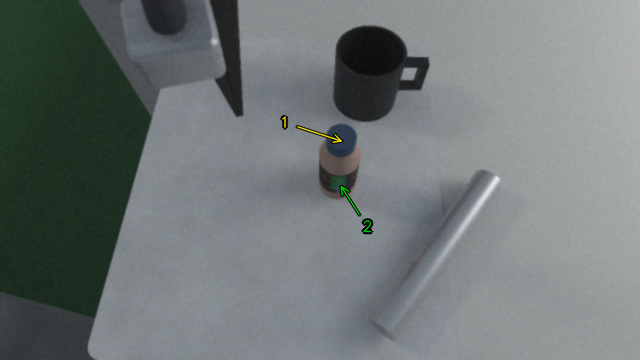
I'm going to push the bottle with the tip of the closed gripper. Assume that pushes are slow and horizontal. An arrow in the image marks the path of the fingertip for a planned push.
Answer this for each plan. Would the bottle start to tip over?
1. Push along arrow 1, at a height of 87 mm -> Yes
